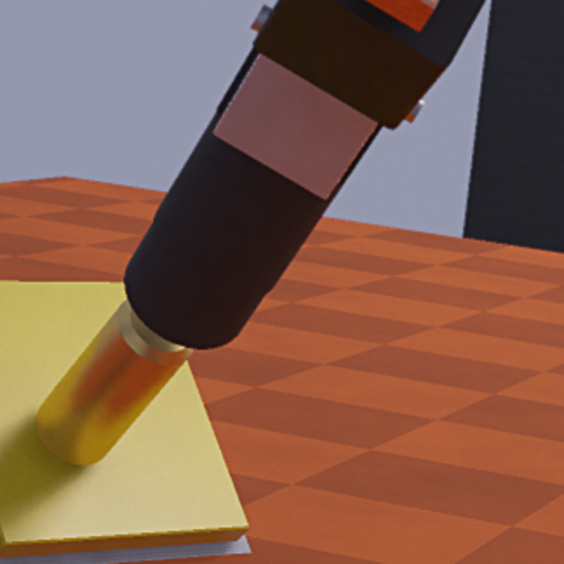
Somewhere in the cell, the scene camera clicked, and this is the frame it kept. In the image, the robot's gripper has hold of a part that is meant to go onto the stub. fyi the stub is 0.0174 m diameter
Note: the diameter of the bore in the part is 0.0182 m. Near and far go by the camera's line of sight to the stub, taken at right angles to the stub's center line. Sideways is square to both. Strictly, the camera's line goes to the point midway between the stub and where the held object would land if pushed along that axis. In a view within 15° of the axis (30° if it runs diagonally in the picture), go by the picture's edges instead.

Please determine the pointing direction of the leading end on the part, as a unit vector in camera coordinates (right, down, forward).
[-0.45, 0.59, 0.68]
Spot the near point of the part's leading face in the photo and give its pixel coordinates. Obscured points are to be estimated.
[154, 334]
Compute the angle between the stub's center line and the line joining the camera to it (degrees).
46°
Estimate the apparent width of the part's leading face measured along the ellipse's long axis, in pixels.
132 px
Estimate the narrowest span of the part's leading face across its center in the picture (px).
95 px
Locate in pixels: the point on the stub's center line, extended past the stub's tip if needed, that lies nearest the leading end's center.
[187, 291]
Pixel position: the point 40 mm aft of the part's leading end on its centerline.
[264, 172]
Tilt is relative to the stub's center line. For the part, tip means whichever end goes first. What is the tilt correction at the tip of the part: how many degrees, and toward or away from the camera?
4° toward the camera
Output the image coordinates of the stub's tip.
[160, 324]
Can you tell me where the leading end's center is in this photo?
[185, 296]
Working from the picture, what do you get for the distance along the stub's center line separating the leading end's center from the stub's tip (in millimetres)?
11.4 mm
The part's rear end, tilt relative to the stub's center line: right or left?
Left
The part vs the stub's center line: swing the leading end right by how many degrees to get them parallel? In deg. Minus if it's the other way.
-5
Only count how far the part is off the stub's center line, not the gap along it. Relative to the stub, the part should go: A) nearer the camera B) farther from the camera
B
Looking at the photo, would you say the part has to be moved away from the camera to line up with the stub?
Yes
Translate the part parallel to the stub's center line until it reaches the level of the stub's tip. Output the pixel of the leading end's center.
[158, 328]
